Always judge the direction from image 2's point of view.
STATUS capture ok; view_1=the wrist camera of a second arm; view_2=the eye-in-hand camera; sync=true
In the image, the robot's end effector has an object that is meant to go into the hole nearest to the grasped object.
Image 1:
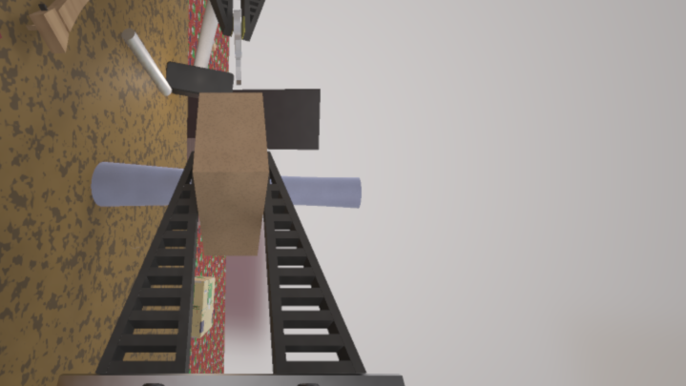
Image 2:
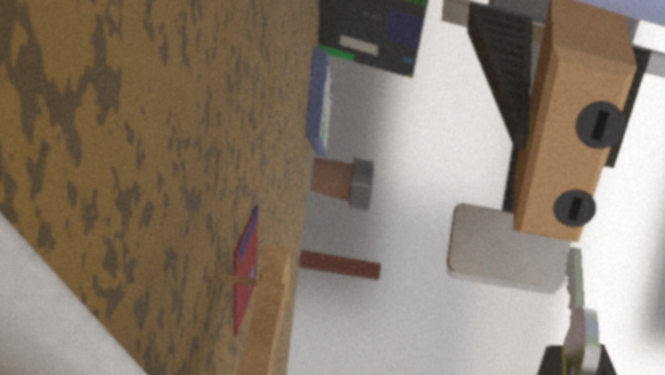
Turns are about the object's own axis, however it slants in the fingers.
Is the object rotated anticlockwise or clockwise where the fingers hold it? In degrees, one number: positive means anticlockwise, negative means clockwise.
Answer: -19
